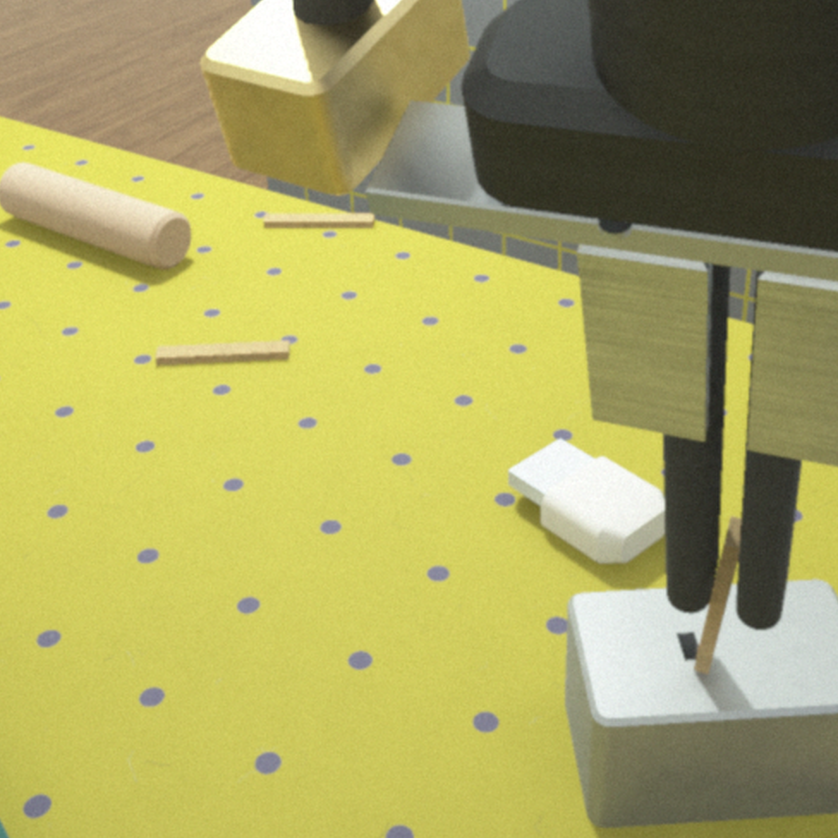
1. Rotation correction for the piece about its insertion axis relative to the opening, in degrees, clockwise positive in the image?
-24

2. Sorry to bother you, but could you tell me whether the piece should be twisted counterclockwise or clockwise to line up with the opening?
Counterclockwise

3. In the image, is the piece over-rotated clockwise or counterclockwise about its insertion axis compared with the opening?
clockwise

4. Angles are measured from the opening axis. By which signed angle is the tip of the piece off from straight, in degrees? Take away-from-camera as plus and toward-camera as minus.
+14°

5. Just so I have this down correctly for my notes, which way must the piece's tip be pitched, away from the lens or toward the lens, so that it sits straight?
Toward

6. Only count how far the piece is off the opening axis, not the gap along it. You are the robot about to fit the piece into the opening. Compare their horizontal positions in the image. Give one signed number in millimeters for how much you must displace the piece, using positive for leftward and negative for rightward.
+3.5 mm

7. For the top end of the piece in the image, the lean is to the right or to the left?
right

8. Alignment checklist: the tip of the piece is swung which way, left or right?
left

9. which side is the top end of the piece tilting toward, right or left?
right

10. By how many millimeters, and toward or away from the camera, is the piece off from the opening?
4.1 mm toward the camera.

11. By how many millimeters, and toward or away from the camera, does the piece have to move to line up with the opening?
4.1 mm away from the camera.

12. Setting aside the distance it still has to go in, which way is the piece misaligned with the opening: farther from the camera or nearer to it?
Nearer
